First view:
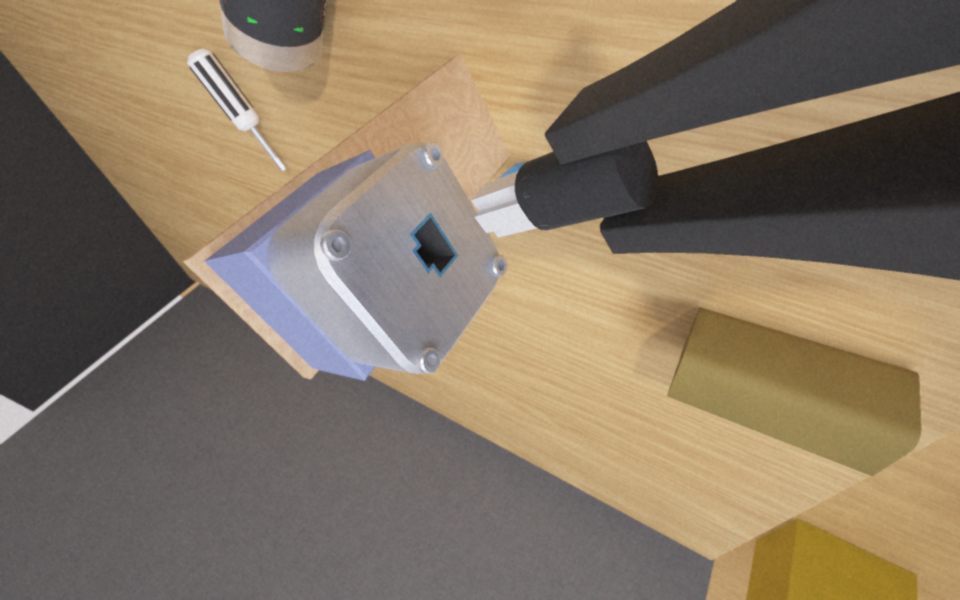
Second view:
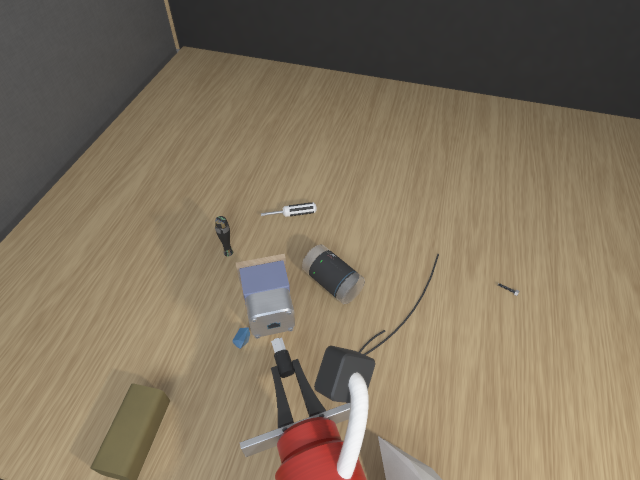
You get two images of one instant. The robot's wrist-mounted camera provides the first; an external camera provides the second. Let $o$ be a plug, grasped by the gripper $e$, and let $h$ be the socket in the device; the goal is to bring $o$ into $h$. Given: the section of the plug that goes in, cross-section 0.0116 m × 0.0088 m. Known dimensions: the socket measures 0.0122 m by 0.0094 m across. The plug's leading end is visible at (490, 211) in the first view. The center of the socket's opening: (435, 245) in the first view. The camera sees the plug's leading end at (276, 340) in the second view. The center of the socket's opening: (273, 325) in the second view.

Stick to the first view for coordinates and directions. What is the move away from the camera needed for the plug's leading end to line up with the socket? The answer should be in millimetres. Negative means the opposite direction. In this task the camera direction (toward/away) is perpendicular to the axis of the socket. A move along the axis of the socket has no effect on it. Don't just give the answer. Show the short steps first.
The first view: tip at (490, 211), socket at (435, 245)
The second view: tip at (276, 340), socket at (273, 325)
Let g be the gap along the axis, d the offset away from the first view's camera, and s the offset downward in the first view
s ≈ -6.1 mm
In the first view it looks 14.8 mm out along the axis: 0.66 g + 0.75 d + 0.03 s = 14.8
In the second view it looks 15.5 mm out along the axis: 0.88 g + 0.4 d - 0.25 s = 15.5
Solving: g = 11.3 mm, d = 10.0 mm
=> -10.0
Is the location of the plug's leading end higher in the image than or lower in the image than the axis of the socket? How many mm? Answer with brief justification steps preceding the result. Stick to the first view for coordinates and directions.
Tip at (490, 211), socket at (435, 245)
Gap along the axis ≈ 11.3 mm
Pushed straight in, it lands at (459, 217)
Its miss has a component of 23.8 px up in the image
Scale that way ≈ 3.92 px/mm
Offset = 23.8 / 3.92 = 6.1 mm
=> 6.1 mm higher
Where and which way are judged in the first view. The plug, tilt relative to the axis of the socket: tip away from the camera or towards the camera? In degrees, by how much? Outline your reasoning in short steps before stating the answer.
Tip at (490, 211)
30 mm back along its center line: (595, 178)
If it were straight, that would be at (603, 189)
The difference has a component of 5.6 px towards the camera
At about 2.45 px/mm, that's 5.6 / 2.45 = 2.3 mm
Its back end leans asin(2.3 / 30) = 4° that way, so its tip points away from the camera
=> 4° away
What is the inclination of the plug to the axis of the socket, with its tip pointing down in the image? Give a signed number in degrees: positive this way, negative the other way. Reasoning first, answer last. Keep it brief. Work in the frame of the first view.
Tip at (490, 211)
30 mm back along its center line: (595, 178)
If it were straight, that would be at (603, 189)
The difference has a component of 11.3 px up in the image
At about 5.18 px/mm, that's 11.3 / 5.18 = 2.2 mm
Its back end leans asin(2.2 / 30) = 4° that way, so its tip points down in the image
=> +4
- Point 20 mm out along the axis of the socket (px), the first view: (495, 237)
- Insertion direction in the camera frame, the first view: [-0.71, 0.01, 0.70]
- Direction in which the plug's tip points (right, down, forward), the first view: [-0.64, 0.06, 0.76]
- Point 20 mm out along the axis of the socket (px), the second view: (277, 343)
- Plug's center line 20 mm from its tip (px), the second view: (282, 357)
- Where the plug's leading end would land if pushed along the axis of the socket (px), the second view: (274, 331)
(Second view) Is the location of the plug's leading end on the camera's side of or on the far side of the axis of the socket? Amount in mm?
11.7 mm to the far side
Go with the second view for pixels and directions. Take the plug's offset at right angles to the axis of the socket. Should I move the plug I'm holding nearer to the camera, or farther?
I should move it nearer.
